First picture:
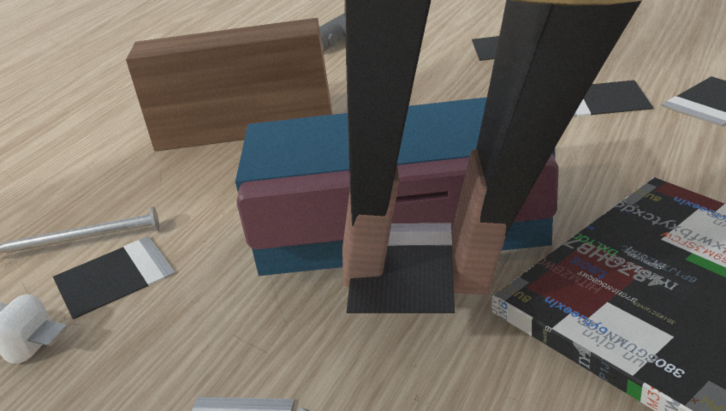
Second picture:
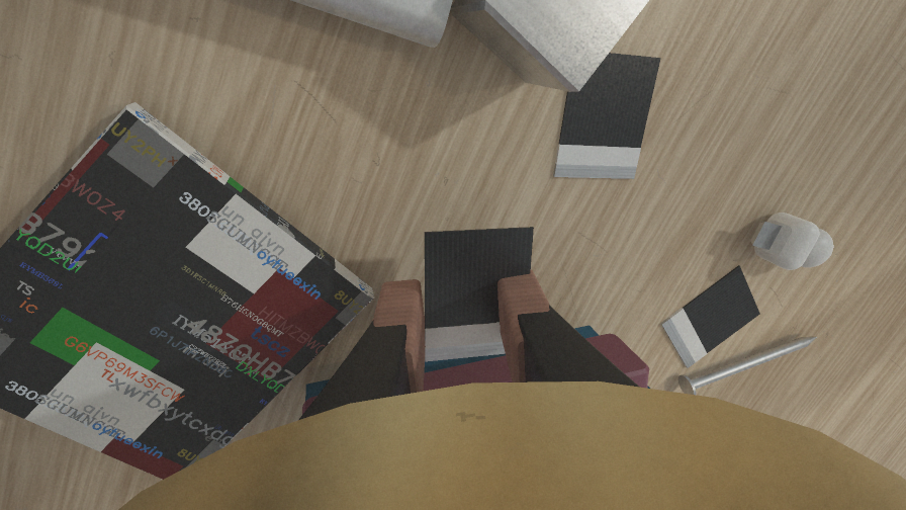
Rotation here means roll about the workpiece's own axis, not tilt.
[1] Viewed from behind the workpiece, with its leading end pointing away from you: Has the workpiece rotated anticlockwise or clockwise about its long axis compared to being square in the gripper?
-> Anticlockwise
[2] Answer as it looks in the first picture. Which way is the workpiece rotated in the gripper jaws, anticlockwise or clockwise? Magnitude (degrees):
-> 10° anticlockwise
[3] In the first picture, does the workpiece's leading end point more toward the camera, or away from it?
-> Away
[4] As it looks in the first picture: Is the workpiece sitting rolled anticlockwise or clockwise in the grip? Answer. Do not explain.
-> Anticlockwise
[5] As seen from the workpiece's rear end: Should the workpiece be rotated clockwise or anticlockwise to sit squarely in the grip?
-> Clockwise
